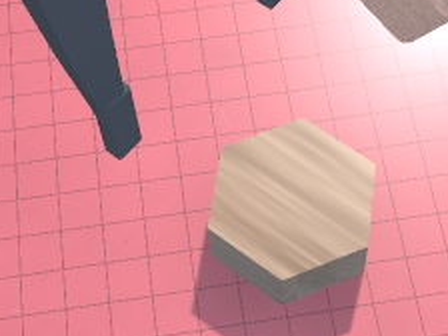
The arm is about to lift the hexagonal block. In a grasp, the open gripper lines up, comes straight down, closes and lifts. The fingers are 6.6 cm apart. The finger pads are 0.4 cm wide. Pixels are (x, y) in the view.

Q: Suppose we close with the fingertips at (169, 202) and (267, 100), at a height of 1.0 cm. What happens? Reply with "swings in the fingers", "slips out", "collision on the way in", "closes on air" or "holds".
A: closes on air
